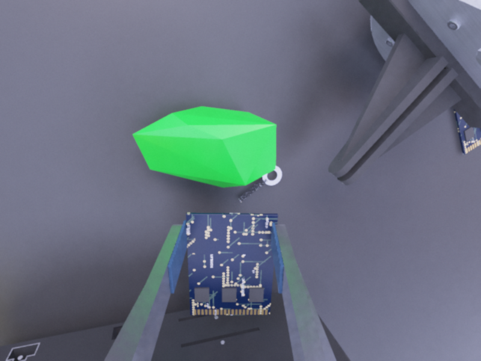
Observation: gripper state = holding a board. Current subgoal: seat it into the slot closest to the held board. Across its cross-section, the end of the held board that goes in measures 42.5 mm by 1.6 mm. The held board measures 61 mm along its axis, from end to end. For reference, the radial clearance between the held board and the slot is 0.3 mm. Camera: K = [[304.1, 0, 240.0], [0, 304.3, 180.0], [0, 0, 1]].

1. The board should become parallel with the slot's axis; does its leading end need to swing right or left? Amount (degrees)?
right, 2°

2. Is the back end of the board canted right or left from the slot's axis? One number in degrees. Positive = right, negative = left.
2

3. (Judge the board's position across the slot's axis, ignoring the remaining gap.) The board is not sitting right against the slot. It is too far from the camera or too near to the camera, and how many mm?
Too far from the camera, by 2.4 mm.

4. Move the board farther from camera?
No

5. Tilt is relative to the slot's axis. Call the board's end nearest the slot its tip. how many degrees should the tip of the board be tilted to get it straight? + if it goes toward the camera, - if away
+4°

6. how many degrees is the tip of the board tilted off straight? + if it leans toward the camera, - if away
-4°

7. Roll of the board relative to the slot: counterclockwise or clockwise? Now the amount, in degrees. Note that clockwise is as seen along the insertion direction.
clockwise, 13°

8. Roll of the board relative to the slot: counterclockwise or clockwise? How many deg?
clockwise, 13°
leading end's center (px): [230, 314]
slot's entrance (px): [221, 337]
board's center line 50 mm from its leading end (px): [231, 233]
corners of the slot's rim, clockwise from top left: [180, 344], [258, 327], [259, 330], [181, 347]
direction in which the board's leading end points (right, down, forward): [-0.03, 0.93, 0.37]
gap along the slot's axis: 12.8 mm
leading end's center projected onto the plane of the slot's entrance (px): [230, 332]
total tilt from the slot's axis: 4°
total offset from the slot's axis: 5.8 mm
